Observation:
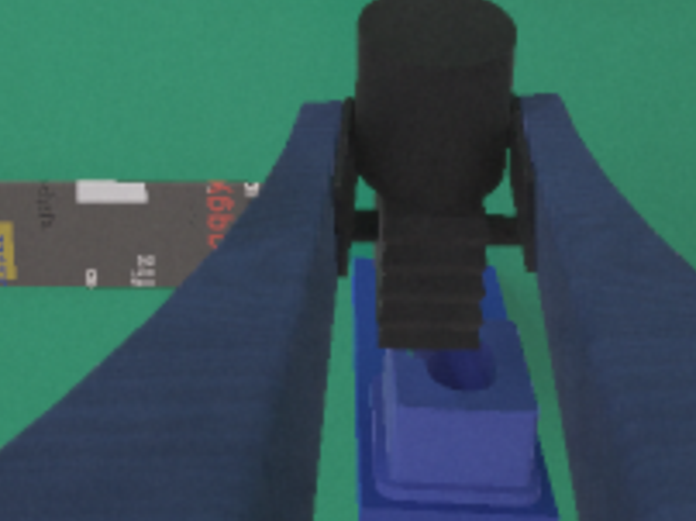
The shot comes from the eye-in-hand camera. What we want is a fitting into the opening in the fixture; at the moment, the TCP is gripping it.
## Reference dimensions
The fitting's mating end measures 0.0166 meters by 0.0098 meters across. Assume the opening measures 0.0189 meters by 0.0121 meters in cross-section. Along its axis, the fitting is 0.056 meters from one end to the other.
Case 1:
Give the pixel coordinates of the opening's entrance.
[460, 360]
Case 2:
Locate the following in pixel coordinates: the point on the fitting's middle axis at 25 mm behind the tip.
[426, 213]
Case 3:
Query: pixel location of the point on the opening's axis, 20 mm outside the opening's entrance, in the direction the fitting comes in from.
[472, 255]
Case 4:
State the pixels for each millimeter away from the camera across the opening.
3.1
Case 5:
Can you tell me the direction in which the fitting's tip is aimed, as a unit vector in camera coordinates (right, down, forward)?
[-0.03, 0.90, 0.43]
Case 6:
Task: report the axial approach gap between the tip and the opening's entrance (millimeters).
9.0
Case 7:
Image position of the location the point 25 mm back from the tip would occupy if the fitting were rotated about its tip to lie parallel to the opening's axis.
[435, 204]
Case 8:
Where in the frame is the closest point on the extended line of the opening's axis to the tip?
[465, 313]
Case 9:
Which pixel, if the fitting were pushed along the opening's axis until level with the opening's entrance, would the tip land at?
[414, 394]
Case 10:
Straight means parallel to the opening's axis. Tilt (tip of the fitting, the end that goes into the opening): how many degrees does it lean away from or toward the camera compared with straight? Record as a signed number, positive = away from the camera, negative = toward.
8°
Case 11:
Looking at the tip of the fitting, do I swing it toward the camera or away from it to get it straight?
Toward
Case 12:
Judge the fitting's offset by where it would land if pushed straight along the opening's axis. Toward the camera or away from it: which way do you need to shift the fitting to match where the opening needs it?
Away
